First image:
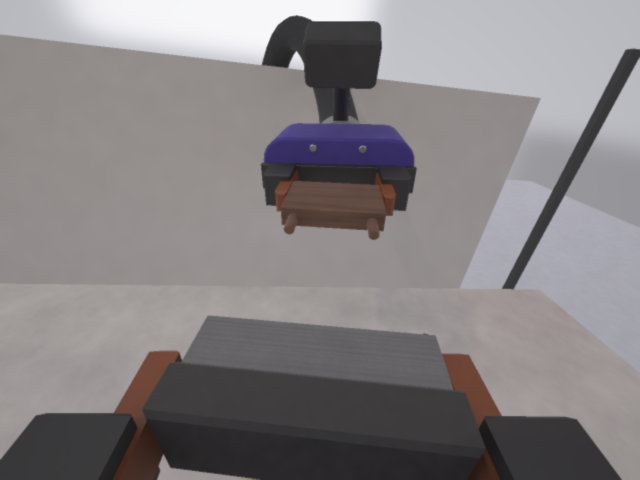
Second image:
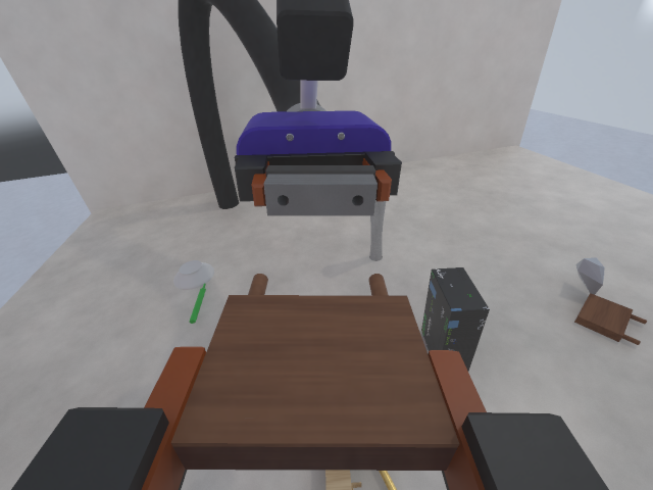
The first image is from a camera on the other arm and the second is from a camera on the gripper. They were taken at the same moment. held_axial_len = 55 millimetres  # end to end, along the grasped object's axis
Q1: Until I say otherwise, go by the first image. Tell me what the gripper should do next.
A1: It's lined up and straight, so guide it straight in.
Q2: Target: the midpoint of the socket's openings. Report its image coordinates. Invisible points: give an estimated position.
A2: (317, 348)
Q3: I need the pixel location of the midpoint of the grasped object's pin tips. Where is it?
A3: (330, 232)
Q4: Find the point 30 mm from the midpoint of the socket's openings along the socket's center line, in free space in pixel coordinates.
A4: (324, 280)
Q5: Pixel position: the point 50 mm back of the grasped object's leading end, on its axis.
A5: (335, 193)
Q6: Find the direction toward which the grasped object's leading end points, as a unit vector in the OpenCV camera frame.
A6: [-0.10, 0.50, -0.86]
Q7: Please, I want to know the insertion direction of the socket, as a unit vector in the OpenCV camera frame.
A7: [-0.10, 0.50, -0.86]
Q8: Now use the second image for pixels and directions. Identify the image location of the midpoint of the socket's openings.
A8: (320, 200)
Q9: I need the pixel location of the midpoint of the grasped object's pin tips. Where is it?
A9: (318, 278)
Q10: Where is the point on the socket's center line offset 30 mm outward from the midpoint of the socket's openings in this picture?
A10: (320, 228)
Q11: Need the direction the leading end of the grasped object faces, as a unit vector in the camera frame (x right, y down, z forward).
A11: [0.00, -0.53, 0.85]
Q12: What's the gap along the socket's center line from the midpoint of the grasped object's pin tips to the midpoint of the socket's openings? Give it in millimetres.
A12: 65.7 mm
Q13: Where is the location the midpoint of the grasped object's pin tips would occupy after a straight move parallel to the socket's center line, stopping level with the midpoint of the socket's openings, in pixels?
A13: (319, 200)
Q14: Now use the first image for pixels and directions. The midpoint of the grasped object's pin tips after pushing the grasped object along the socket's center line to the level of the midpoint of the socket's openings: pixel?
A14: (319, 348)
